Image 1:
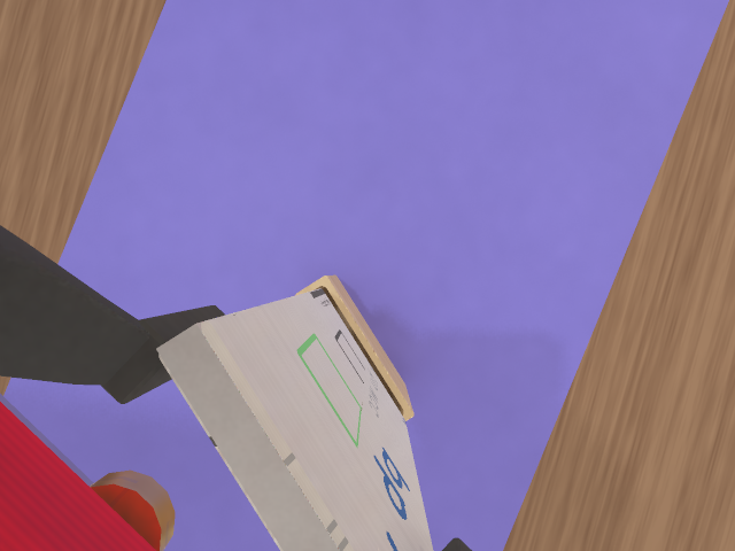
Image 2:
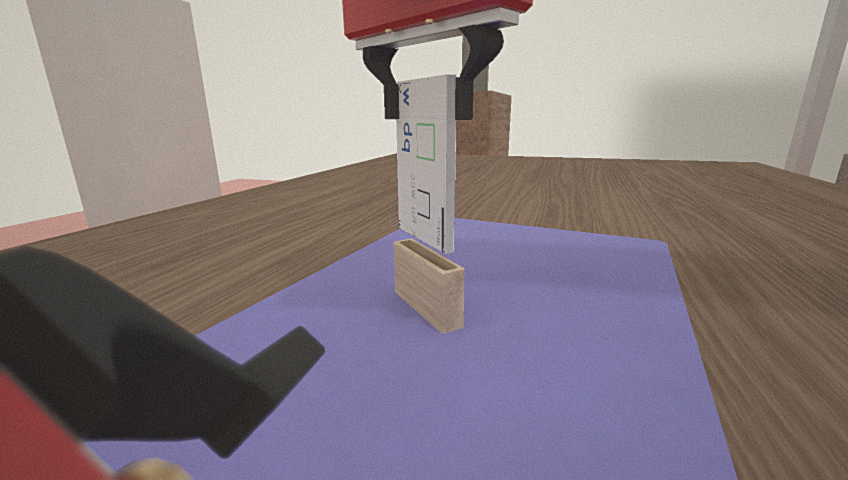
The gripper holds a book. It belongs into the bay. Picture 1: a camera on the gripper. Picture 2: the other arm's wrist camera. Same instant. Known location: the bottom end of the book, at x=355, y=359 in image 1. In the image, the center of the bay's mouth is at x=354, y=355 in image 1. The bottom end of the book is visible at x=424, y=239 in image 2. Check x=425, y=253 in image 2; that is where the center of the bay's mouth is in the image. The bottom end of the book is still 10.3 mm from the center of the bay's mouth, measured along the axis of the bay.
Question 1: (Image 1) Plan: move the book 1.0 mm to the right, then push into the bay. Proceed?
No. That move goes the wrong way. Shift the book 1.0 mm to the left. Then push it straight in.
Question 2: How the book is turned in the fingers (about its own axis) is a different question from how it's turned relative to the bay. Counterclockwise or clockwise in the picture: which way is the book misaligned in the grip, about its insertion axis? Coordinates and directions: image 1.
clockwise
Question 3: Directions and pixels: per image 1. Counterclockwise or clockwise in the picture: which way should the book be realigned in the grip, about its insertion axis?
counterclockwise
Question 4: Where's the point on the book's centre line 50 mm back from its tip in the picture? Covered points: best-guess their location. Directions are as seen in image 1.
x=346, y=405
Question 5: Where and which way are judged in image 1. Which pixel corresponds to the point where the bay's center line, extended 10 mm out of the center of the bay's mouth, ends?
x=353, y=361
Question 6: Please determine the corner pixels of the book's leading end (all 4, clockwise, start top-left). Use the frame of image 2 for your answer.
x=400, y=228, x=407, y=227, x=452, y=252, x=444, y=253
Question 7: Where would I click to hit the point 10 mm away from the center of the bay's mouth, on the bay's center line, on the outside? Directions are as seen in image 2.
x=425, y=239
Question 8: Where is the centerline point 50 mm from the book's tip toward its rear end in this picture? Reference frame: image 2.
x=423, y=163
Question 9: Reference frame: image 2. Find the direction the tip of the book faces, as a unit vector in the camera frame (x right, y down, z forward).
[0.01, 0.95, 0.31]
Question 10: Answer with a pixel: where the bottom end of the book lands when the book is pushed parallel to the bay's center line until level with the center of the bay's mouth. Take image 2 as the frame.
x=424, y=254
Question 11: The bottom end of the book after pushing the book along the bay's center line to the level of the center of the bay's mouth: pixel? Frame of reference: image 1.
x=357, y=353
